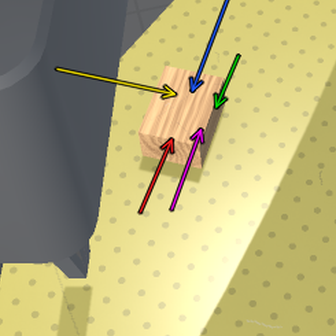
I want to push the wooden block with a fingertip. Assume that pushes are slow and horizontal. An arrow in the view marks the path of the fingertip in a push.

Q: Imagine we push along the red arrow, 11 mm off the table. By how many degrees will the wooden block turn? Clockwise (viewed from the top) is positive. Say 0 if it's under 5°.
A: 0

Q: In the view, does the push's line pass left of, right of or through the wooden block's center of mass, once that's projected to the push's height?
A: Through it

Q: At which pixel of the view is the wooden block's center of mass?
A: (183, 116)

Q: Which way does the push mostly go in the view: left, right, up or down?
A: up

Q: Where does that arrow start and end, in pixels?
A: From (140, 212) to (171, 140)
